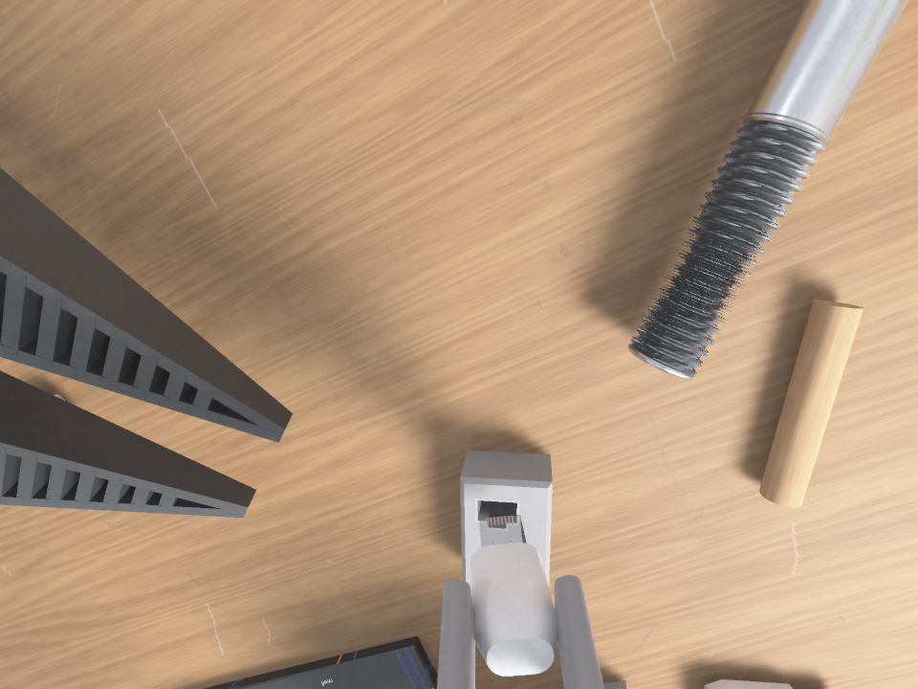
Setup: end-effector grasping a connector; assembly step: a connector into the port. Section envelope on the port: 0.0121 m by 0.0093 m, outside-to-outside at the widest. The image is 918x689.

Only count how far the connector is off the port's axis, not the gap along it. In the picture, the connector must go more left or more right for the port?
More left
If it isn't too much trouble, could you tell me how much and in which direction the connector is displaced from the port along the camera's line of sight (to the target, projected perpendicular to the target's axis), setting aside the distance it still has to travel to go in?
4.1 mm toward the camera
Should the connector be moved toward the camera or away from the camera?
away from the camera
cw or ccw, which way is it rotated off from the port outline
ccw
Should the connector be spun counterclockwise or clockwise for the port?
Clockwise
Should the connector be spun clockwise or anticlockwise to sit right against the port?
clockwise
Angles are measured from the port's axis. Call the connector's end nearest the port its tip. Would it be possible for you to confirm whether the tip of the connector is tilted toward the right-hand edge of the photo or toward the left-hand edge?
It is tilted toward the left-hand edge.
